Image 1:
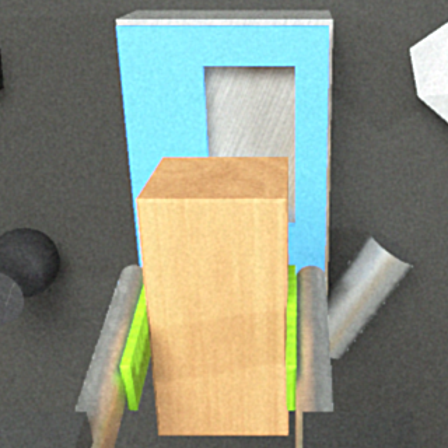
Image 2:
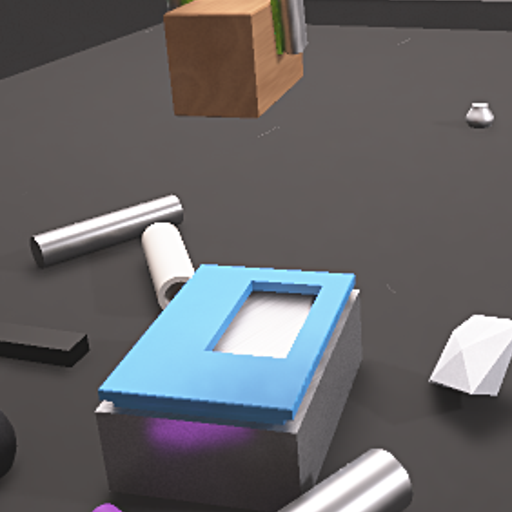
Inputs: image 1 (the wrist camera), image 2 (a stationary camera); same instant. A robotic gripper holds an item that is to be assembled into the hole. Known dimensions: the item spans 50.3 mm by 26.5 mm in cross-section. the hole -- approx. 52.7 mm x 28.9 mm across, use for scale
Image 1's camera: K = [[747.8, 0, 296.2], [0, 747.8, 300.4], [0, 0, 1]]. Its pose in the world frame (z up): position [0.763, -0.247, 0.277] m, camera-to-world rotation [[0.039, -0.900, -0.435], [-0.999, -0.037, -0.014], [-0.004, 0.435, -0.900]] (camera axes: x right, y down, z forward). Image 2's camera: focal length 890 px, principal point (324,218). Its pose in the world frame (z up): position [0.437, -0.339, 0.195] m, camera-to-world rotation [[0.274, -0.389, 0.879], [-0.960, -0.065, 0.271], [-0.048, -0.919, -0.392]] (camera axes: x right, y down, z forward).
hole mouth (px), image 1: (251,150)
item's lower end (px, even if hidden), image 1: (230,265)
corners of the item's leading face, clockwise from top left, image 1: (166,158), (285,158), (286,359), (181,359)
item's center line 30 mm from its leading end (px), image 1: (217,326)
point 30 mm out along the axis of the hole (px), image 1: (245,176)
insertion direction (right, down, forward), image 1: [0.00, -0.44, 0.90]
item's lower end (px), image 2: (243,95)
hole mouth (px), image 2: (267,316)
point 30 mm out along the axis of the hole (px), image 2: (260,241)
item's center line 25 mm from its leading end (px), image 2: (236,17)
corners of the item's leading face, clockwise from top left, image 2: (177,116), (231,76), (301,77), (257,118)
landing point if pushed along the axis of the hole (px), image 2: (263,322)
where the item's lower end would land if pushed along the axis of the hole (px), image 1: (251,165)

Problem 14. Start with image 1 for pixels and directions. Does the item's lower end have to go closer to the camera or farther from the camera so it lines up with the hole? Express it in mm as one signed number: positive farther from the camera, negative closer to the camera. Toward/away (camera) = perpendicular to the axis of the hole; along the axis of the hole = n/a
-4.8

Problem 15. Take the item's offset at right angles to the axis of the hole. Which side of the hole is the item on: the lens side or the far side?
the far side
